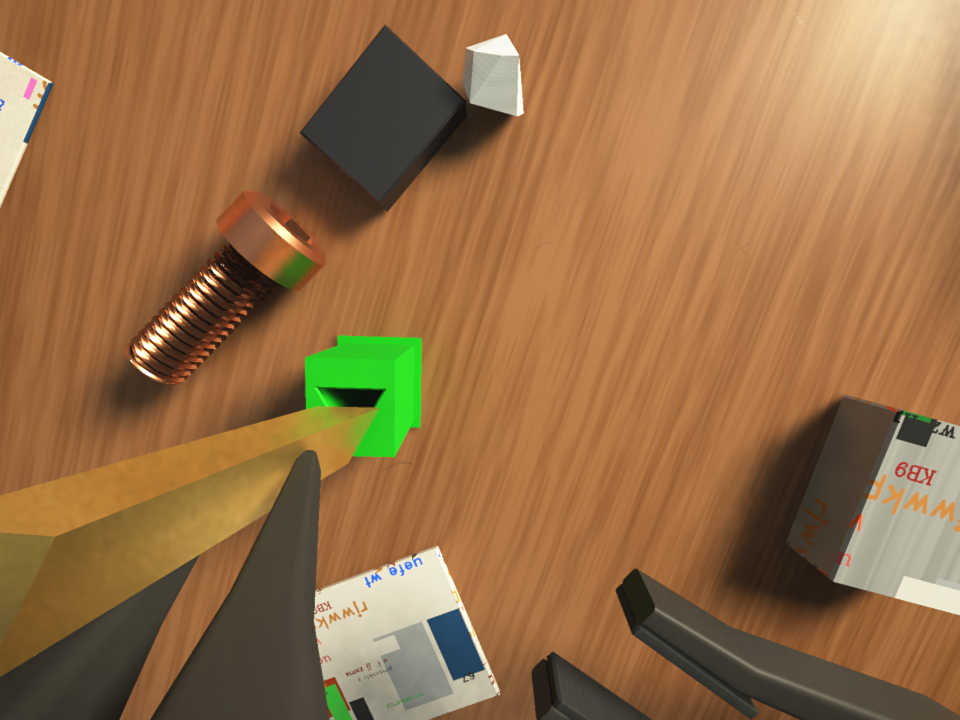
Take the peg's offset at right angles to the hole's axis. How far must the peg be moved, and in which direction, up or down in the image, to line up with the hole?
3.3 mm up

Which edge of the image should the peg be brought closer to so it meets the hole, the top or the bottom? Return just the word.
top

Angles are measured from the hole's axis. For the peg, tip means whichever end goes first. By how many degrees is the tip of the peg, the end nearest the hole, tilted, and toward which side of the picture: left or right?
8° to the right

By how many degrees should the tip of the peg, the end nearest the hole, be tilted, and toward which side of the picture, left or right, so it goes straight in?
8° to the left

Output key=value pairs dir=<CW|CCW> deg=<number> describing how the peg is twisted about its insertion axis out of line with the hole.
dir=CCW deg=2

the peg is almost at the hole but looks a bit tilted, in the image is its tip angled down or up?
its tip is angled down.
